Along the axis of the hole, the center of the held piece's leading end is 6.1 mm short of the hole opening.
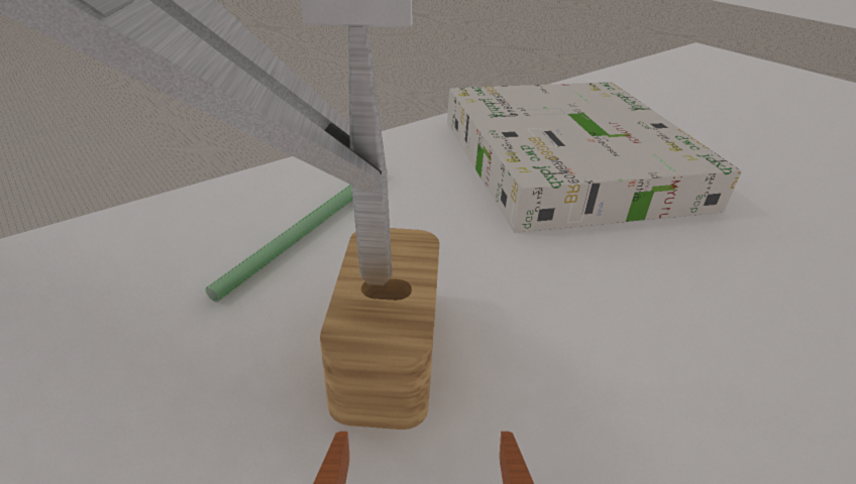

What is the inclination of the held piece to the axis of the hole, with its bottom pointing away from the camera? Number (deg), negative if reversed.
-1
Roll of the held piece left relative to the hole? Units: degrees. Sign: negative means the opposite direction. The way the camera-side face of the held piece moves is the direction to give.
3
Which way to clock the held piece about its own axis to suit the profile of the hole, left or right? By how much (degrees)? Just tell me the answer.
Right, 3°
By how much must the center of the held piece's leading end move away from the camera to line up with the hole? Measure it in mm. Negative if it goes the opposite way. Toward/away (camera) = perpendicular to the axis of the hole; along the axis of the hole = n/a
3
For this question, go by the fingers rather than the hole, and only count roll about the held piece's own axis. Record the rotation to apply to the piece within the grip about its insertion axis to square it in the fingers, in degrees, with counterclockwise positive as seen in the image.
+10°
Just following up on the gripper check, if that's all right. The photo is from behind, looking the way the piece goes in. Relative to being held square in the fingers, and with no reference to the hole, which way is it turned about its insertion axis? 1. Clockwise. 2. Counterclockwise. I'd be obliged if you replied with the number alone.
1
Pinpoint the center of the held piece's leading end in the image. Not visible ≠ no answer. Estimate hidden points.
(376,282)
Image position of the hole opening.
(386,288)
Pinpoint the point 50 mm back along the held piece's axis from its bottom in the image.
(367,162)
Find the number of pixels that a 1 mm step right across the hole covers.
2.6
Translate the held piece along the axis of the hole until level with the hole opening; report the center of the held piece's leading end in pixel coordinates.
(377,294)
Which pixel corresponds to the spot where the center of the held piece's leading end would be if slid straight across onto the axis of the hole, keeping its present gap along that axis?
(386,276)
